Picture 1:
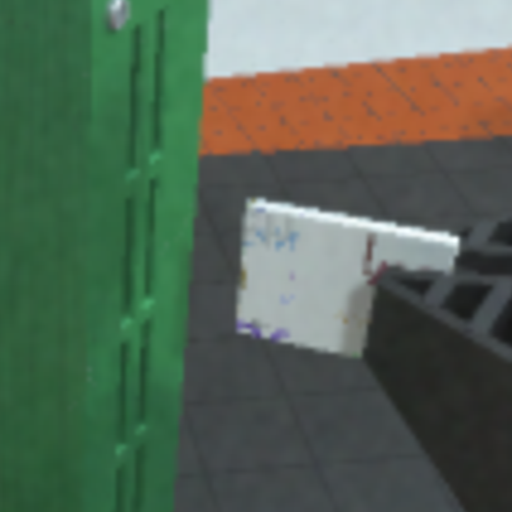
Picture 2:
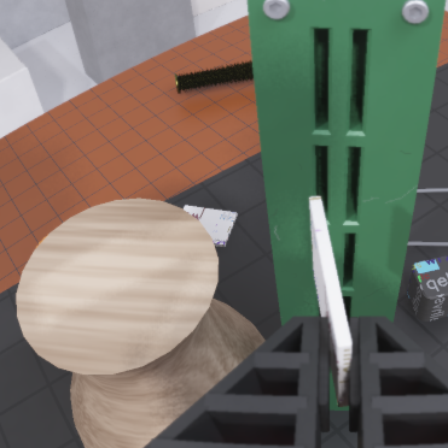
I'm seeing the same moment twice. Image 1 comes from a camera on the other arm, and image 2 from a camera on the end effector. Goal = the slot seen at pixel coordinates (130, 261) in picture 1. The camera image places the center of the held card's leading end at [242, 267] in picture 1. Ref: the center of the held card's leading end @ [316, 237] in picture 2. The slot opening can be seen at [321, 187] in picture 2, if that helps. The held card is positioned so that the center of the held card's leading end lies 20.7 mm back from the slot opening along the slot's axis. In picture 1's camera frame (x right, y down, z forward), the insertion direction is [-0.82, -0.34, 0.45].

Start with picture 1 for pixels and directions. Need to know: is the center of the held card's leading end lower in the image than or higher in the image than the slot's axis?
higher

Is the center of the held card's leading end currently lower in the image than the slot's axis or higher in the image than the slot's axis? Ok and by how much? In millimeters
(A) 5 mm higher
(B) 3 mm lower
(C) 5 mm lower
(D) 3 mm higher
A

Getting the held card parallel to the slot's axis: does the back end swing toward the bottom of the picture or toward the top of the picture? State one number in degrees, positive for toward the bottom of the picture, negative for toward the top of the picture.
+7

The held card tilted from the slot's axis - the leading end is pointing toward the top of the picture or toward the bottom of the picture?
down

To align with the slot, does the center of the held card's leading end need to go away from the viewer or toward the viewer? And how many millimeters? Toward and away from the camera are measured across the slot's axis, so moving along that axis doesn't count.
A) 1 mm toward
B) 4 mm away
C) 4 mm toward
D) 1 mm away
B

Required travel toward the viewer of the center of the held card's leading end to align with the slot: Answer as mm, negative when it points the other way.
-4

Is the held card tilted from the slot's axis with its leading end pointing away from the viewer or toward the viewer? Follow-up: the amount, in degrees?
toward, 9°
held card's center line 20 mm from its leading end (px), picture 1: [366, 291]
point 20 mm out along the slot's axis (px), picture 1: [235, 297]
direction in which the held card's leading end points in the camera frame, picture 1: [-0.92, -0.23, 0.33]
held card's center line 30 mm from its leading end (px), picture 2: [342, 369]
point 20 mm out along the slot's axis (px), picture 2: [317, 254]
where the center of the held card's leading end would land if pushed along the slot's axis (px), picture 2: [321, 168]
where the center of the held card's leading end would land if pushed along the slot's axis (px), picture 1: [131, 230]
